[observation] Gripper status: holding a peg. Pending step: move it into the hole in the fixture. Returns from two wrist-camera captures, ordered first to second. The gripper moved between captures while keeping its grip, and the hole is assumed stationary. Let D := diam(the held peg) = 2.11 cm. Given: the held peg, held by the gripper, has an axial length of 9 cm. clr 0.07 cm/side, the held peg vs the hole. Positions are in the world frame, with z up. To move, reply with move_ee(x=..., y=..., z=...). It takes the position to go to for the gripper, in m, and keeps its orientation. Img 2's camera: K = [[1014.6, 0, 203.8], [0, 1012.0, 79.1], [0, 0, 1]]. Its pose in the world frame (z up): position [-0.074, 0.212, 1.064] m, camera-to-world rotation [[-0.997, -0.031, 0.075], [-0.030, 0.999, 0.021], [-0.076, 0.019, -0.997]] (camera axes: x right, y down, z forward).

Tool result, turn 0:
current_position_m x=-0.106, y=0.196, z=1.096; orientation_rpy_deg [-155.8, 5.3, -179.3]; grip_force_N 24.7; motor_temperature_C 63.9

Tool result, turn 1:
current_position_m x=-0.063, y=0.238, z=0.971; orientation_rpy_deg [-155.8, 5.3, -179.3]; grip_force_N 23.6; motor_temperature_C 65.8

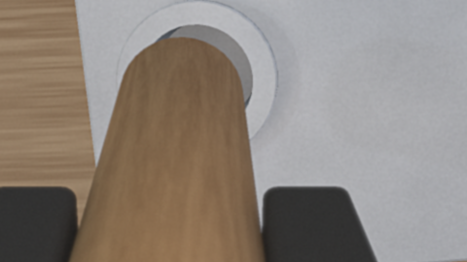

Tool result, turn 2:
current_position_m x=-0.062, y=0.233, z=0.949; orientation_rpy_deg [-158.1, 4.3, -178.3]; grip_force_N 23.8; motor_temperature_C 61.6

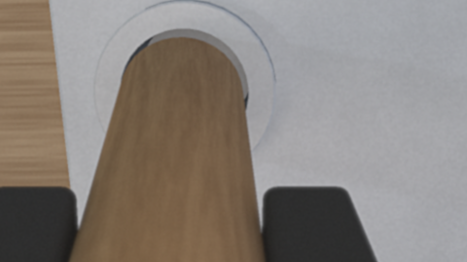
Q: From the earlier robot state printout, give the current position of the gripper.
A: x=-0.062, y=0.233, z=0.949
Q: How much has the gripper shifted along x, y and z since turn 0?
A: x=0.044, y=0.037, z=-0.147
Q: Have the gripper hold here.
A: move_ee(x=-0.062, y=0.233, z=0.949)
